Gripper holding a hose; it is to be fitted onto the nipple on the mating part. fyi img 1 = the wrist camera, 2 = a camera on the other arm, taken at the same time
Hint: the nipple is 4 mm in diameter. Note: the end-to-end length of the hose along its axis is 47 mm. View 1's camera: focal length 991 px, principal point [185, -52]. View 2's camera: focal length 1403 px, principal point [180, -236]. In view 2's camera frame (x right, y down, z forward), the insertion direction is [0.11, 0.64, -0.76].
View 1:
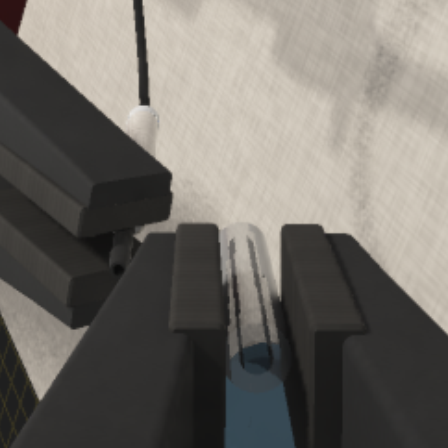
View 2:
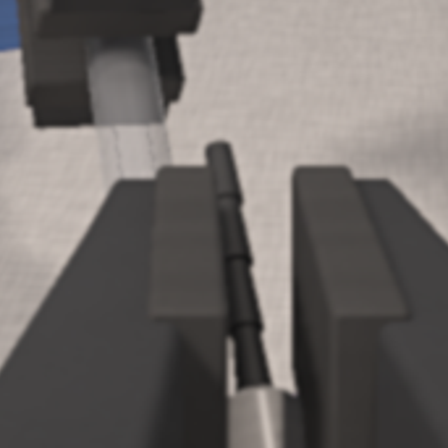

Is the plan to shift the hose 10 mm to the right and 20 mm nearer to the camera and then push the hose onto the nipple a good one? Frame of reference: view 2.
Not yet. Swing the hose's tail end 3 degrees to the right, pivoting on its leading end. Then make that move, and guide it straight on.
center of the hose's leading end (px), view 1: [241, 247]
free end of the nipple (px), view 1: [118, 270]
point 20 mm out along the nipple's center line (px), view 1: [109, 318]
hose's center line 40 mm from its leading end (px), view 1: [253, 337]
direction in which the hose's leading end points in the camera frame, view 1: [0.01, -0.01, 1.00]
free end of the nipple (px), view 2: [218, 148]
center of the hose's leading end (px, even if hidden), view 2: [148, 245]
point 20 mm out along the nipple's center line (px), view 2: [197, 11]
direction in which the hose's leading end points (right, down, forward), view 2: [0.15, 0.66, -0.74]
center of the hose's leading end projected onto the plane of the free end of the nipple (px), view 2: [149, 254]
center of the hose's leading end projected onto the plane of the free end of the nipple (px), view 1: [241, 244]
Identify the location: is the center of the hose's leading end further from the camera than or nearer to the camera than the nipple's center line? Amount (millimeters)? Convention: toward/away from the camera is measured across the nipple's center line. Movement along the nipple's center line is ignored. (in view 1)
nearer, 5 mm
